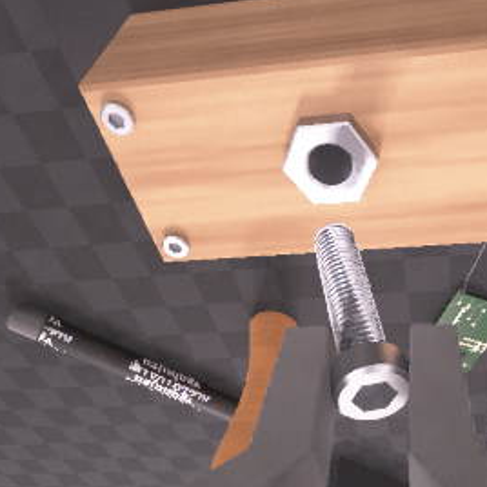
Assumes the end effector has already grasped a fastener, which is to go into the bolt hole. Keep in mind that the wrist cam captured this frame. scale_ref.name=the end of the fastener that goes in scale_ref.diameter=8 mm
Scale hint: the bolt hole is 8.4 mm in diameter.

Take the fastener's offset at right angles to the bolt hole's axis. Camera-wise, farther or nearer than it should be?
Farther
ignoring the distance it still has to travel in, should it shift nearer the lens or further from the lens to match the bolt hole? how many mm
nearer the lens, 9.6 mm
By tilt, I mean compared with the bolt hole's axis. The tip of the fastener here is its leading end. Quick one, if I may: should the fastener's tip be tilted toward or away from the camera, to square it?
Toward
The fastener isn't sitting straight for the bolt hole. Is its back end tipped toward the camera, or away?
Toward
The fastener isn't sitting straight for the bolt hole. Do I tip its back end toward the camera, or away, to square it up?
Away
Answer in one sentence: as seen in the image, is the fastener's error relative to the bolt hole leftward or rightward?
Its error is rightward.
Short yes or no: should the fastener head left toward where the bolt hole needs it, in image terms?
Yes
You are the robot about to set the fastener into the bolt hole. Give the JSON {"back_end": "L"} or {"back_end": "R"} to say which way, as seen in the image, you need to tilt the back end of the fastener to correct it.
{"back_end": "L"}
